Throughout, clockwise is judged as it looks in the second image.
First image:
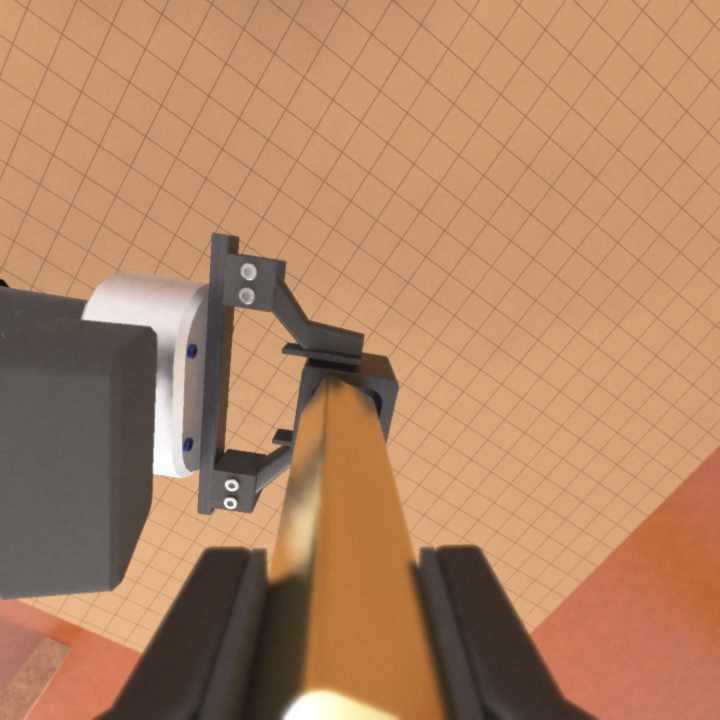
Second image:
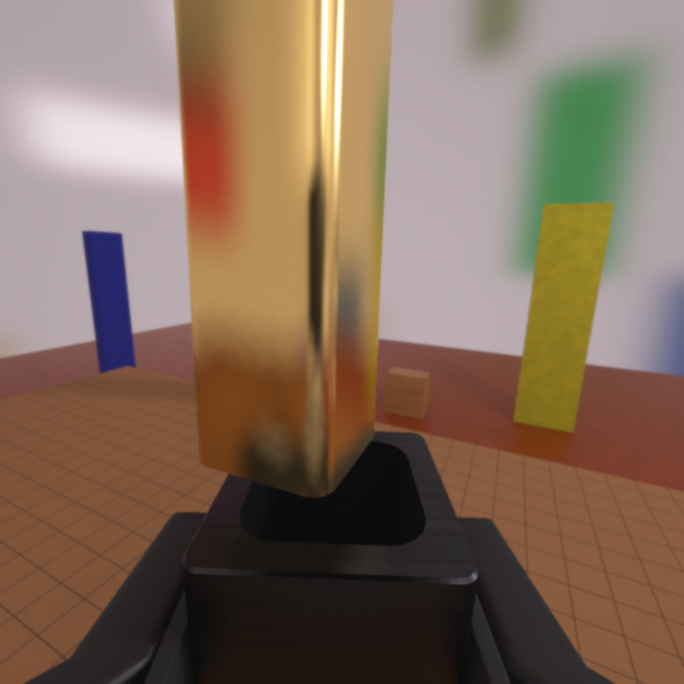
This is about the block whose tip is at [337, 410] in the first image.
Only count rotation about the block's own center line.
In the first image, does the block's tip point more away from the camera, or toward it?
Away
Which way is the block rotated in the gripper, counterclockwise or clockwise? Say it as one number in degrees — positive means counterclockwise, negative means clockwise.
-31
